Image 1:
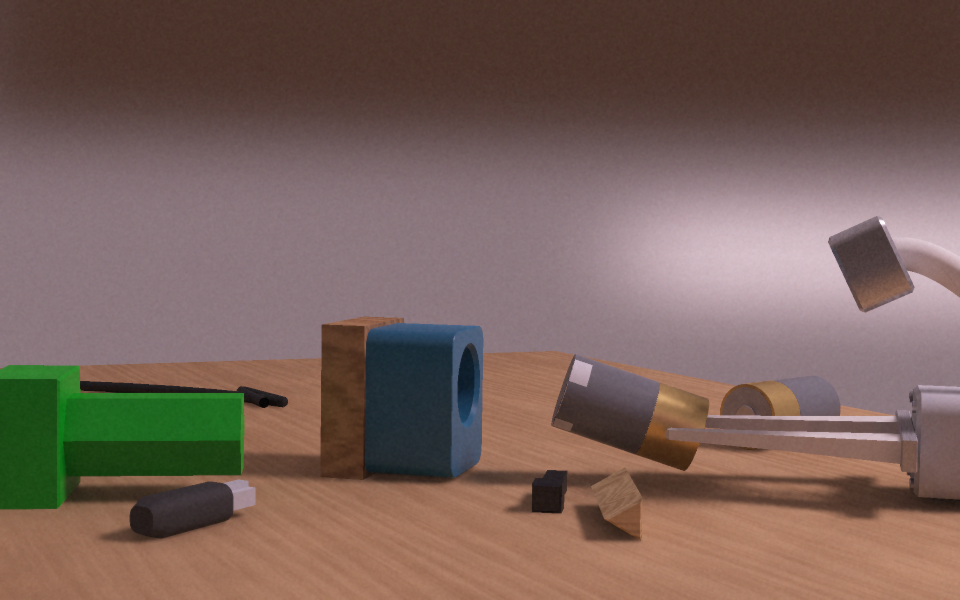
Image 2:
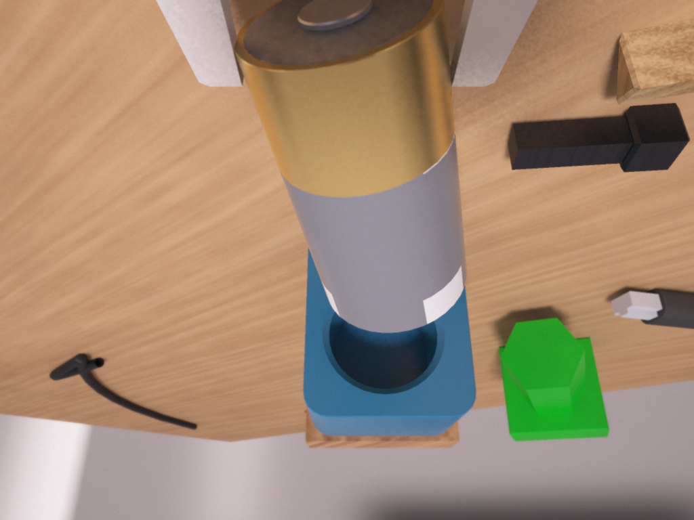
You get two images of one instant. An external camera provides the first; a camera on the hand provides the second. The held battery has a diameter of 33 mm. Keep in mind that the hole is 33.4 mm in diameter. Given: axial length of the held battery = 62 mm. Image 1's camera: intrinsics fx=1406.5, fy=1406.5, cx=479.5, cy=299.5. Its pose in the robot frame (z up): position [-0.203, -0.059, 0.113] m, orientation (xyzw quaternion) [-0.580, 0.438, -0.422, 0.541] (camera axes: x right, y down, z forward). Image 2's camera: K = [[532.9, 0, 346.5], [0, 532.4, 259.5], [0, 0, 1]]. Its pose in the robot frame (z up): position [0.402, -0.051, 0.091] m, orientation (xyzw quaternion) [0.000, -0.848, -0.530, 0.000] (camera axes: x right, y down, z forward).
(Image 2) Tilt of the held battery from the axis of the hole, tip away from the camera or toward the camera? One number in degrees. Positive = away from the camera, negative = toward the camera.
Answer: -15
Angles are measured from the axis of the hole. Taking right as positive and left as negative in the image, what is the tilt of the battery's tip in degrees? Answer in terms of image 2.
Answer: 16°
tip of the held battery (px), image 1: (562, 389)
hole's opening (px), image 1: (468, 385)
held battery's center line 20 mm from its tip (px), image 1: (606, 404)
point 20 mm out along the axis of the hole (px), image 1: (513, 387)
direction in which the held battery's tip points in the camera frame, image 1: [-0.95, -0.32, 0.02]
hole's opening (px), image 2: (383, 332)
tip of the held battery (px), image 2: (394, 275)
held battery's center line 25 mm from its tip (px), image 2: (376, 194)
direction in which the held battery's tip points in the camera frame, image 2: [0.21, 0.68, 0.70]
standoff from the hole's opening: 42.1 mm
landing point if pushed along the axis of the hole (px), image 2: (383, 332)
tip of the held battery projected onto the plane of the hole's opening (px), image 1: (468, 385)
